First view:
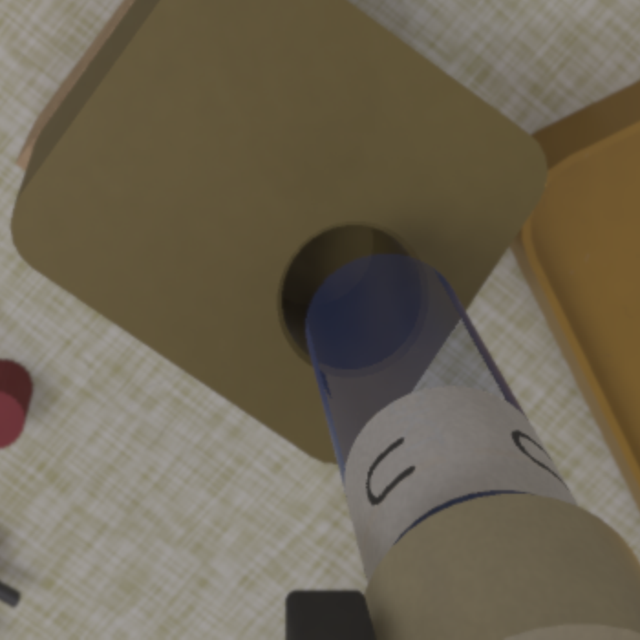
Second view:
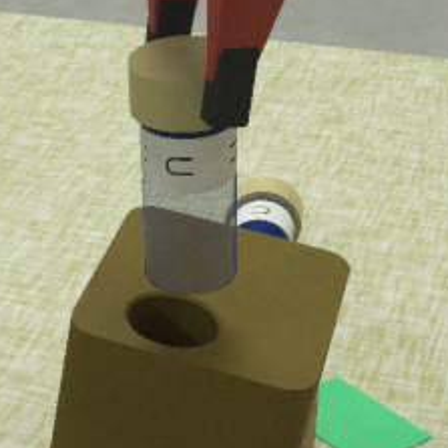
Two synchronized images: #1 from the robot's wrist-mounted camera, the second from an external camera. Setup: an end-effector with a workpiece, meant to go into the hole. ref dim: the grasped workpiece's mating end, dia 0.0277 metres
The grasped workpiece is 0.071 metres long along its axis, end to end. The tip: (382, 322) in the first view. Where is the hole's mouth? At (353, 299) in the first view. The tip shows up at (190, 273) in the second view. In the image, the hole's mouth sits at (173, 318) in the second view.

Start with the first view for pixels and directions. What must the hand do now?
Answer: Swing the workpiece's tail end 5 degrees right and 10 degrees up in the image, pivoting on its tip. Shift the workpiece 2.7 mm down in the image. Then slide it straight in.
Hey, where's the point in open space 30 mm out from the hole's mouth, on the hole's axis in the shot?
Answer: (409, 376)
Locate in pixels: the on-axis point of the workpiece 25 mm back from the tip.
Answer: (423, 425)
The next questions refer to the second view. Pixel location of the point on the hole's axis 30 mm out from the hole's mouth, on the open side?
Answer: (190, 236)
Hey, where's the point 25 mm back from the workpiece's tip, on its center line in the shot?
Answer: (189, 201)
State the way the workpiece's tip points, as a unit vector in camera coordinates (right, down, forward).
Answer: [0.10, 0.85, 0.52]
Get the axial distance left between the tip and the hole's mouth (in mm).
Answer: 16.6
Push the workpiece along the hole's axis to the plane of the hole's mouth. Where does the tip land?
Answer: (181, 318)
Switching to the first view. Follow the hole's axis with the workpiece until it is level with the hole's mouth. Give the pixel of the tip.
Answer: (354, 285)
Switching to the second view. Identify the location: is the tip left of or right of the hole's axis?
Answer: Right
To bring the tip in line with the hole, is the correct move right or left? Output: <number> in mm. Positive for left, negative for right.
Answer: 2.4
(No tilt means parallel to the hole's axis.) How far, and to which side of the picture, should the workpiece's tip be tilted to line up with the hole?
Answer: 11° to the left
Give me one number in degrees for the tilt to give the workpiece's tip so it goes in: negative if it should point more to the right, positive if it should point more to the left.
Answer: +11°
